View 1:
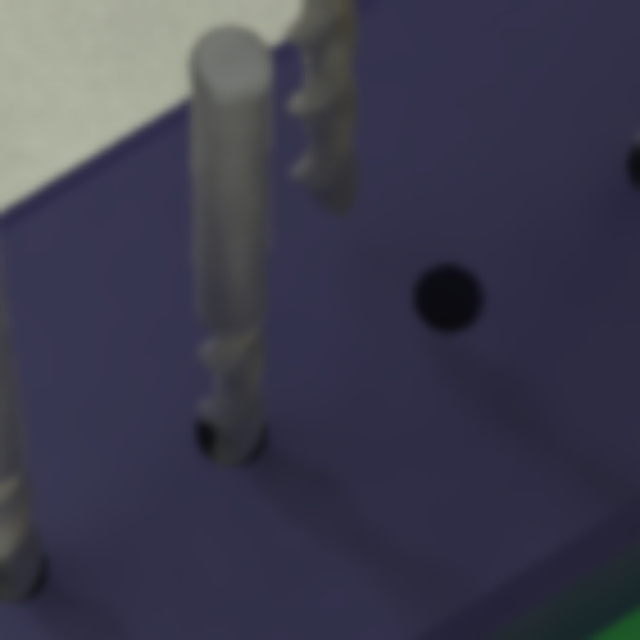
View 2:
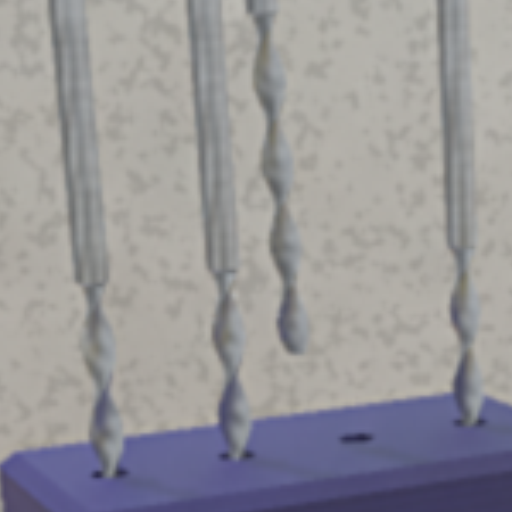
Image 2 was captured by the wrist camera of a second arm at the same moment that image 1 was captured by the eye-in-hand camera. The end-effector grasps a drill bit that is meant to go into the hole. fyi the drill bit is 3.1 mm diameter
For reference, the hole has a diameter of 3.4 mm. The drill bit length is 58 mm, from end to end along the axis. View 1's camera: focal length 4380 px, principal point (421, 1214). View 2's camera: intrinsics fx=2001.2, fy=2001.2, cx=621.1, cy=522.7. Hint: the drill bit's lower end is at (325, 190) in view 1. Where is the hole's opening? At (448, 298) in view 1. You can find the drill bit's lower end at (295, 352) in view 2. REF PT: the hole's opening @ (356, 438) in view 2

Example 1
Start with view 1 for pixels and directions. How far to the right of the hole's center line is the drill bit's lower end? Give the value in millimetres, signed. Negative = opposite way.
-6.1

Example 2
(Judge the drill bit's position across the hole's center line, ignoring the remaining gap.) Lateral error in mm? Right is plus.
-6.1 mm

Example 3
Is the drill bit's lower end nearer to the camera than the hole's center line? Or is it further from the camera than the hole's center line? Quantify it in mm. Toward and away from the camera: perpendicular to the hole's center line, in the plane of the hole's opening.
1.5 mm further

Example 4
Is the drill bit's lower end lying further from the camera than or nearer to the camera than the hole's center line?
Further
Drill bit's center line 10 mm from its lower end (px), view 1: (323, 105)
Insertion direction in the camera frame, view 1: [-0.04, 0.14, 0.99]
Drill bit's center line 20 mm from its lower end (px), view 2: (275, 145)
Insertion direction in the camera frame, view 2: [0.02, 0.96, 0.28]
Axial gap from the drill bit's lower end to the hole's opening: 8.2 mm
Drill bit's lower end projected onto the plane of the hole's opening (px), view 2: (300, 433)
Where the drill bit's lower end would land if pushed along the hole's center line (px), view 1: (322, 254)
